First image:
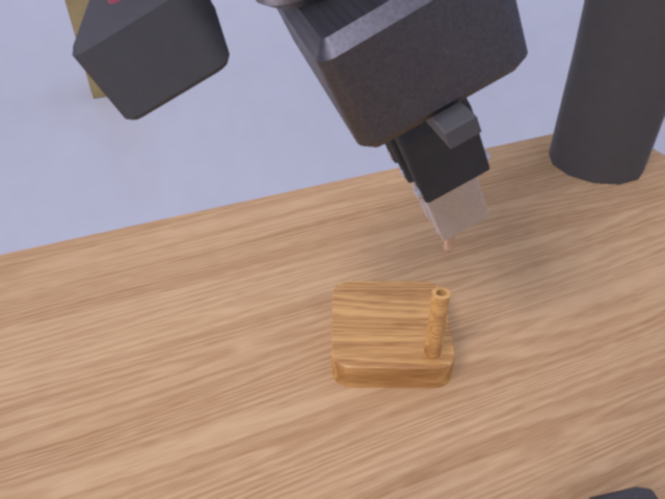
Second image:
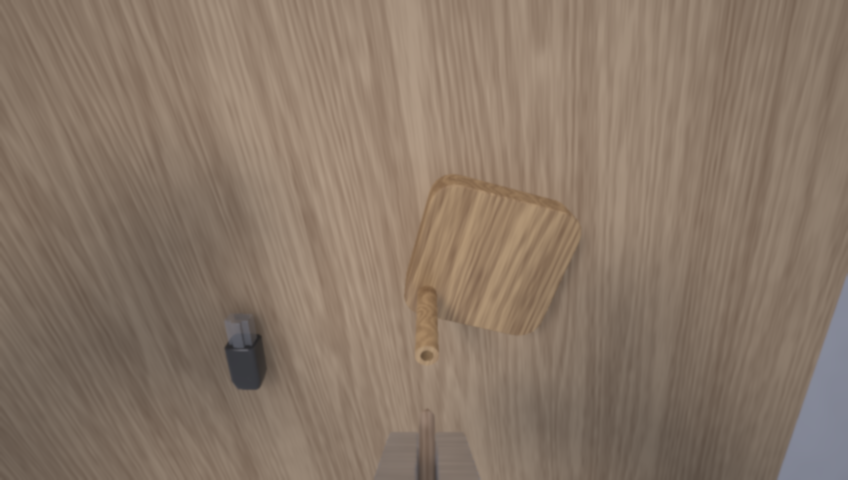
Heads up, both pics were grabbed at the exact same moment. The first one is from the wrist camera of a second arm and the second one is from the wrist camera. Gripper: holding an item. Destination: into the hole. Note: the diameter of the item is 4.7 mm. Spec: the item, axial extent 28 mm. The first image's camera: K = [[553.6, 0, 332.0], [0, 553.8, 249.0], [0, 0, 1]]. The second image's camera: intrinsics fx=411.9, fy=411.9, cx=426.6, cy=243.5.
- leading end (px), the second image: (427, 409)
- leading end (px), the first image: (447, 252)
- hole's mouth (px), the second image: (427, 355)
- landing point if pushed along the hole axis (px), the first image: (441, 292)
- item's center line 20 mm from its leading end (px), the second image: (427, 468)
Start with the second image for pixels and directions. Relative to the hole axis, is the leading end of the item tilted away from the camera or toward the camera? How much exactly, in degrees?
0°
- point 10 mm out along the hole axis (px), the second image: (427, 375)
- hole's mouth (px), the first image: (441, 292)
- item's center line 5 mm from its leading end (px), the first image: (448, 243)
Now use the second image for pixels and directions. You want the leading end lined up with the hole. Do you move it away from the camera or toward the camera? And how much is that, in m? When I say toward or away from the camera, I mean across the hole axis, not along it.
toward, 0.0001 m
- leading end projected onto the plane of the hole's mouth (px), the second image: (427, 356)
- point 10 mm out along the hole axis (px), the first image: (443, 277)
